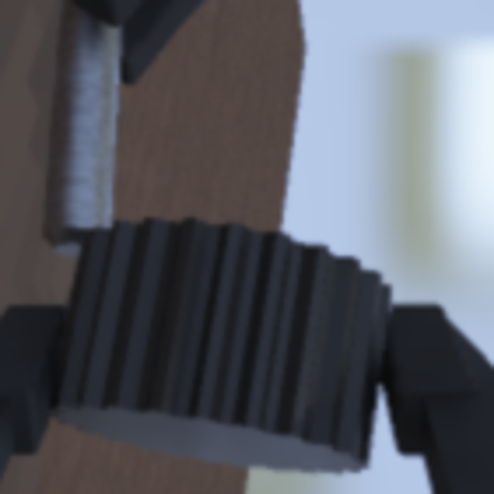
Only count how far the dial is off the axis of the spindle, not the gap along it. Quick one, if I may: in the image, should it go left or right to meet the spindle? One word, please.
left
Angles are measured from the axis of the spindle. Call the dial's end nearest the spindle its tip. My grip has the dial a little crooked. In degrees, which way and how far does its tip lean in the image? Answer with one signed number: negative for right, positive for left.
-9°
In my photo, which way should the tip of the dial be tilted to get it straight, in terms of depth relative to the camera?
Away from the camera
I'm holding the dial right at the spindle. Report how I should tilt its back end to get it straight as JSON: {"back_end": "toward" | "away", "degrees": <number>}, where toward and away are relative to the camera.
{"back_end": "toward", "degrees": 2}
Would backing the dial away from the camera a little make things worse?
No
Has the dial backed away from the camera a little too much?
No
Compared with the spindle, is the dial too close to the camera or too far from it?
Too close
